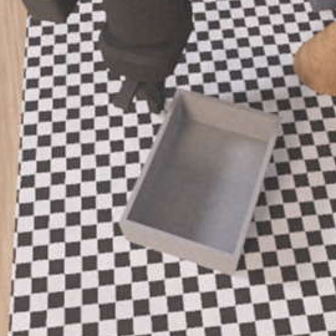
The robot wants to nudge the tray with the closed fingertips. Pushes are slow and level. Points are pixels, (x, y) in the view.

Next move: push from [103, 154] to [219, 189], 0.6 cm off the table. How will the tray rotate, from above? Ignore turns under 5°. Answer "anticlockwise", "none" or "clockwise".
none

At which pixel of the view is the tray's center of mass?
[204, 181]

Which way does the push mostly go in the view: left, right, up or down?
right
